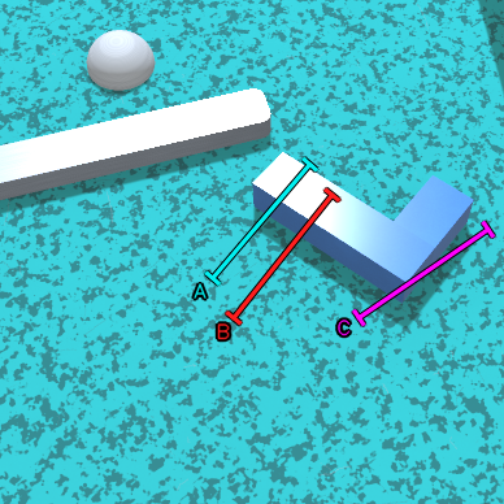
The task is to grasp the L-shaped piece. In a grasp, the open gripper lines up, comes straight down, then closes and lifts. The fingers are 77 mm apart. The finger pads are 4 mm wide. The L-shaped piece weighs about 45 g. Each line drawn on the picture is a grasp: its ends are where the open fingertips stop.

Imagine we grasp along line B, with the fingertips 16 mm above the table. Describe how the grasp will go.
A finger hits the L-shaped piece on the way in.
